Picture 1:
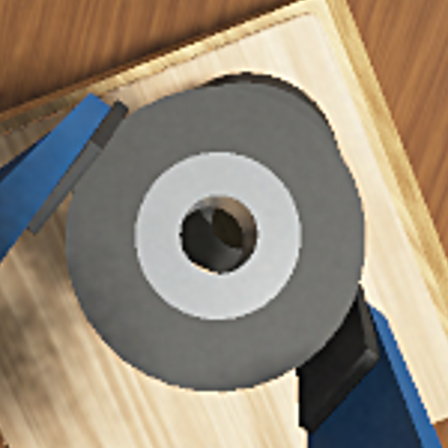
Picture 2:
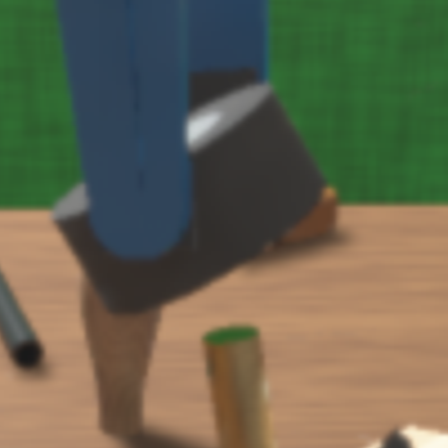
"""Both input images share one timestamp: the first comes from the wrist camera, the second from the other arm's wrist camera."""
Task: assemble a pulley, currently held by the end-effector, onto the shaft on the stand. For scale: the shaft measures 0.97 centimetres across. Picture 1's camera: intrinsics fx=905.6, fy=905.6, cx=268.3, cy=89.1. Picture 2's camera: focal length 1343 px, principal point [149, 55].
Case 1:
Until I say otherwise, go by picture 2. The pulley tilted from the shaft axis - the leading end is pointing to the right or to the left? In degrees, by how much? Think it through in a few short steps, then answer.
Leading end at [218, 247]
10 mm back along its center line: [186, 193]
If it were straight, that would be at [208, 186]
The difference has a component of 23.2 px to the left
At about 6.27 px/mm, that's 23.2 / 6.27 = 3.7 mm
Its tail end leans asin(3.7 / 10) = 22° that way, so its leading end points to the right
=> 22° right
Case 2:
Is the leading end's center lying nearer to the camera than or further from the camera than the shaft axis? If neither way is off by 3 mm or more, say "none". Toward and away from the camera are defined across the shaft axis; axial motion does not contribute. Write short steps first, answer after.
Picture 2: leading end at [218, 247], shaft at [230, 334]
Picture 1: leading end at [209, 241], shaft at [239, 221]
Let g be the gap along the axis, d the offset away from picture 2's camera, and s the offset to the right in picture 2
s ≈ 0.1 mm
In picture 2 it looks 13.8 mm out along the axis: 0.96 g + 0.29 d = 13.8
In picture 1 it looks -4.2 mm across the axis (right is positive): 0.97 d - 0.25 s = -4.2
Solving: g = 15.7 mm, d = -4.3 mm
=> Nearer
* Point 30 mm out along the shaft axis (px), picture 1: [232, 282]
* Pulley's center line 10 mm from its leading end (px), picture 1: [214, 237]
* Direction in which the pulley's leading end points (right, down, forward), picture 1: [-0.13, 0.21, 0.97]
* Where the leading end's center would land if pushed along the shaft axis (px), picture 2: [232, 342]
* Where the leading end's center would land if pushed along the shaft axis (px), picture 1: [216, 213]
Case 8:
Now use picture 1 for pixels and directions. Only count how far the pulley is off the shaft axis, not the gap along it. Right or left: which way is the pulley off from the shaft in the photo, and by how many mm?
Left, 4.3 mm
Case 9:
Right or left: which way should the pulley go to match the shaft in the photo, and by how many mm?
Right, 4.3 mm
